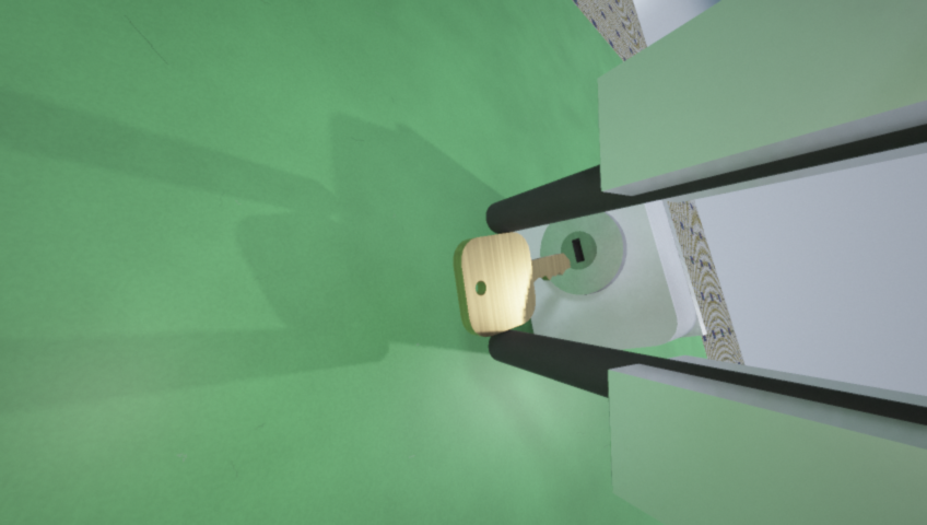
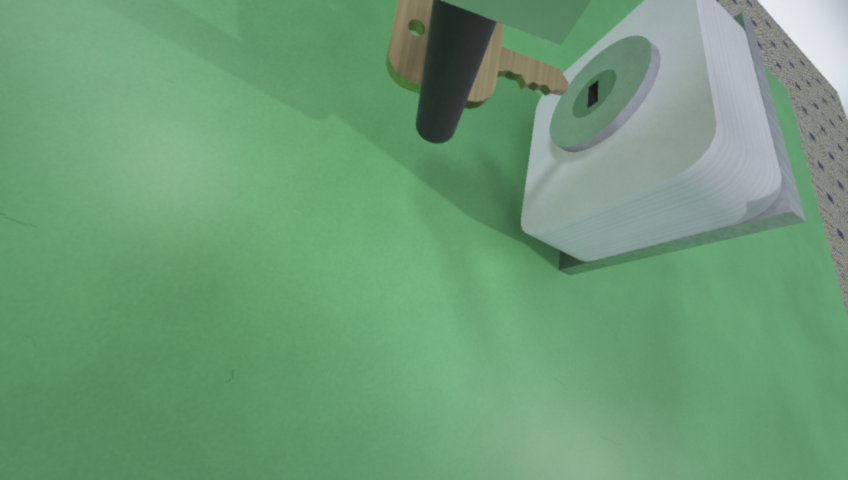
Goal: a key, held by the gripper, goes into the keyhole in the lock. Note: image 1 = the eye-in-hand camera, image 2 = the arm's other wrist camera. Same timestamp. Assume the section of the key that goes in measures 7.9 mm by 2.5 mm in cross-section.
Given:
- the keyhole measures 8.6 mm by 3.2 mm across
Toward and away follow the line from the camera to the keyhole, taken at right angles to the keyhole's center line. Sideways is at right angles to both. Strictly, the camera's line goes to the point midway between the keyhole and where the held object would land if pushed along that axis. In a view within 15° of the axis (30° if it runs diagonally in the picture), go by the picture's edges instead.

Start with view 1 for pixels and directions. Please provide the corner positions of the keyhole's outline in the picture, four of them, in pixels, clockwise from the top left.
x=571, y=240, x=579, y=237, x=585, y=260, x=576, y=263

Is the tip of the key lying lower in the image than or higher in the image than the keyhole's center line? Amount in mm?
Lower, 5.0 mm

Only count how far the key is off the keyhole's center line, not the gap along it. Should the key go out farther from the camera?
Yes

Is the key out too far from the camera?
No

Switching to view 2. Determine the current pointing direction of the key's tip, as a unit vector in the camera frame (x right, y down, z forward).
[0.95, 0.20, 0.25]

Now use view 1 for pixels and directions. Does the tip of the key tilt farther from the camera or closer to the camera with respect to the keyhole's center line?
Closer

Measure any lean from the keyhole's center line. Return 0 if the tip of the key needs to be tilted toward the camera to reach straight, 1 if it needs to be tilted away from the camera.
1

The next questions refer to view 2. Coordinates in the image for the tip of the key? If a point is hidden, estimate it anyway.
x=564, y=89

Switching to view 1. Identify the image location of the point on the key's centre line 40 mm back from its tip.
x=479, y=287

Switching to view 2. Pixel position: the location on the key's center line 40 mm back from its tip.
x=419, y=34

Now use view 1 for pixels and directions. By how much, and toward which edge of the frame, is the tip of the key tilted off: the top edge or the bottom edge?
11° toward the top edge

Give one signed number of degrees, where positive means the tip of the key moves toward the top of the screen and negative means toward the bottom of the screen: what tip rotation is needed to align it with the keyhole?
-11

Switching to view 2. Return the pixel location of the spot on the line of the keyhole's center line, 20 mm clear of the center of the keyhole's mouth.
x=538, y=54

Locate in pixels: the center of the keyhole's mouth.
x=593, y=94

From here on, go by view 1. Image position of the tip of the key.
x=566, y=263

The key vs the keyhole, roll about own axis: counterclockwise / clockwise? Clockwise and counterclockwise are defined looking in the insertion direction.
Clockwise

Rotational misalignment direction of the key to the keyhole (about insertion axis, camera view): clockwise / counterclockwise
clockwise

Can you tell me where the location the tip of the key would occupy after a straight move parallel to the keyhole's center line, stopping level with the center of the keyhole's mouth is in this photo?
x=580, y=264

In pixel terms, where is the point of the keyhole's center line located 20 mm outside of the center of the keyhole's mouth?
x=548, y=247

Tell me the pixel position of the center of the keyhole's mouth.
x=578, y=250

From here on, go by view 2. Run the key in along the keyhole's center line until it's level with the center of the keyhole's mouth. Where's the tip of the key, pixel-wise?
x=591, y=108

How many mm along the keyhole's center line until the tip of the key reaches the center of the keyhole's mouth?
9.9 mm

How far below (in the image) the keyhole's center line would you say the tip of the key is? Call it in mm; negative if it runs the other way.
2.8

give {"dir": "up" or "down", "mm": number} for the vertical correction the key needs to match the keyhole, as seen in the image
{"dir": "up", "mm": 2.8}
